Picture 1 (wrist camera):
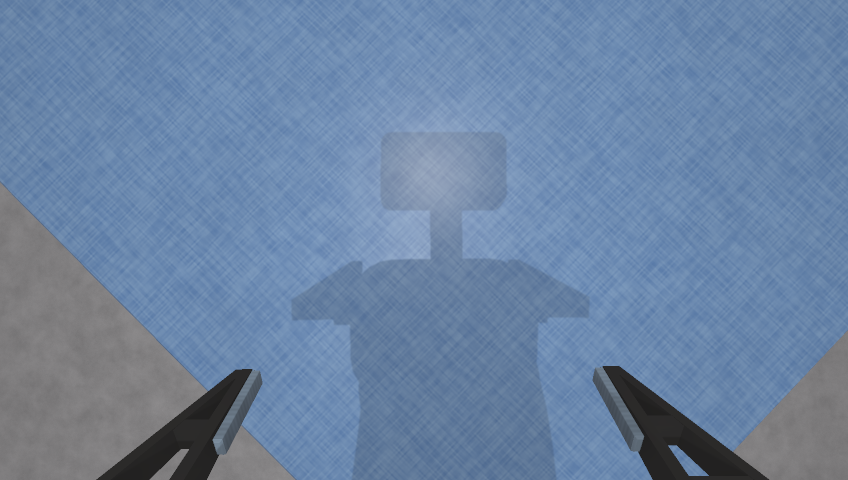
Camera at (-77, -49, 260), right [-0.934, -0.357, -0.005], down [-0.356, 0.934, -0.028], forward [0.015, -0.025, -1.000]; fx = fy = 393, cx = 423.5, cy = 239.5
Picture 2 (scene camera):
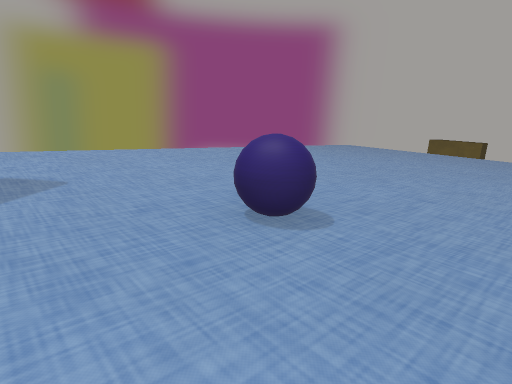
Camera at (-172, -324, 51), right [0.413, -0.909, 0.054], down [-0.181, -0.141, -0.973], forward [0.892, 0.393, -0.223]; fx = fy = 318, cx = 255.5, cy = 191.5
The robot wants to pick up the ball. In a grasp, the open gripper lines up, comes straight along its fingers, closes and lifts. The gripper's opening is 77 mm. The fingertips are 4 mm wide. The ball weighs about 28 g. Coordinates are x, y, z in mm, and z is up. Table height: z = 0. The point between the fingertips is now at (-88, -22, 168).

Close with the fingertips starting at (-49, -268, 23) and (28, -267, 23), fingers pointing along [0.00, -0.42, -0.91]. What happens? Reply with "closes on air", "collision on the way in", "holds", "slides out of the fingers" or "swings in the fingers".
holds
